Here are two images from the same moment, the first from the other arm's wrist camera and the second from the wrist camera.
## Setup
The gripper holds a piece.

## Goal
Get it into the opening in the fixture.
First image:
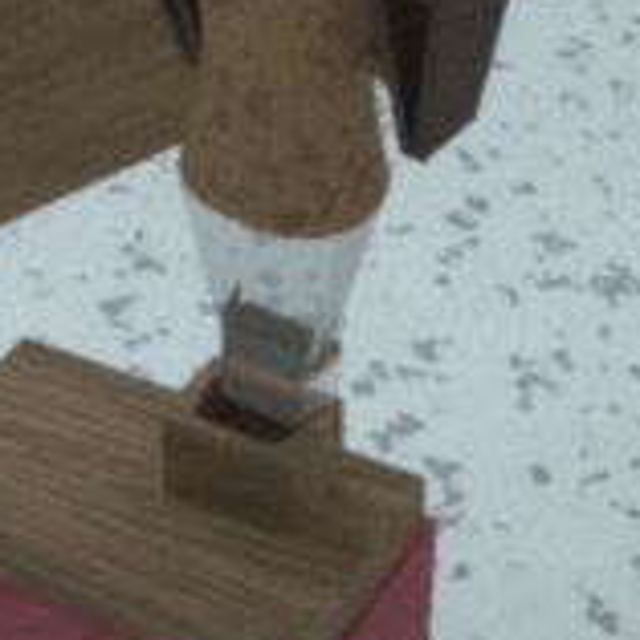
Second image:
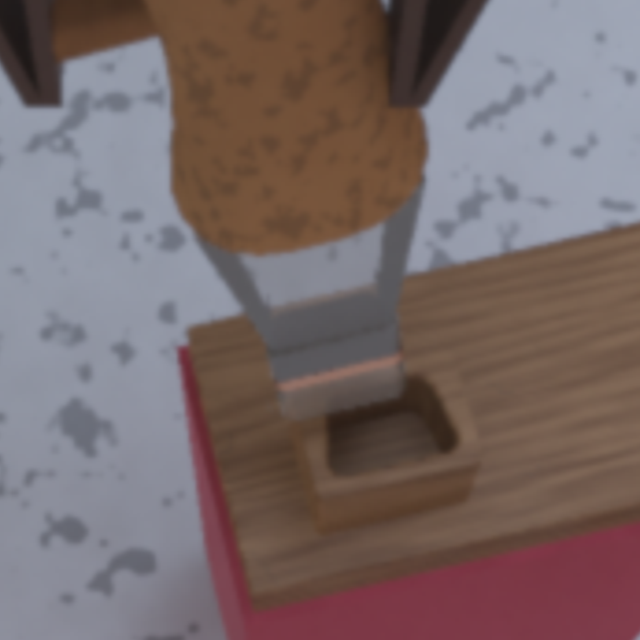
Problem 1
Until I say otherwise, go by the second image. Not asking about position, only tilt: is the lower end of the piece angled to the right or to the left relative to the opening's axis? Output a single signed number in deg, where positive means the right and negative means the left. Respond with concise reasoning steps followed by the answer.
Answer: Lower end at (339, 377)
50 mm back along its center line: (277, 53)
If it were straight, that would be at (362, 113)
The difference has a component of 93.1 px to the left
At about 12.13 px/mm, that's 93.1 / 12.13 = 7.7 mm
Its upper end leans asin(7.7 / 50) = 9° that way, so its lower end points to the right
So: 9
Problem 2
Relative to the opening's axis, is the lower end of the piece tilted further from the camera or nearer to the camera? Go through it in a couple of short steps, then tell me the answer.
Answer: If it were straight, the piece would be seen about 25° from end-on
It's seen about 32° from end-on
Its upper end leans 32 - 25 = 7° further from the camera, so its lower end points nearer to the camera
So: nearer
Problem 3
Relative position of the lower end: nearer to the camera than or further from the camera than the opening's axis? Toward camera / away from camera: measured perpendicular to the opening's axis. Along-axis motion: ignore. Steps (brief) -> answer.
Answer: The second image: lower end at (339, 377), opening at (386, 424)
The first image: lower end at (274, 389), opening at (253, 406)
Let g be the gap along the axis, d the offset away from the second image's camera, and s the offset to the right in the second image
s ≈ -6.1 mm
In the second image it looks 4.3 mm out along the axis: 0.4 g + 0.92 d + 0.04 s = 4.3
In the first image it looks 2.2 mm out along the axis: 0.78 g - 0.4 d + 0.48 s = 2.2
Solving: g = 7.4 mm, d = 1.7 mm
So: further
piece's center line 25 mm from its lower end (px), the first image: (280, 246)
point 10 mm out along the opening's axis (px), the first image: (253, 344)
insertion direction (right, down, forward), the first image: [-0.03, 0.80, 0.60]
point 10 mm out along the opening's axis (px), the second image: (392, 387)
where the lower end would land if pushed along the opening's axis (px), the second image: (336, 404)
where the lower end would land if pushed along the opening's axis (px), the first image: (273, 435)
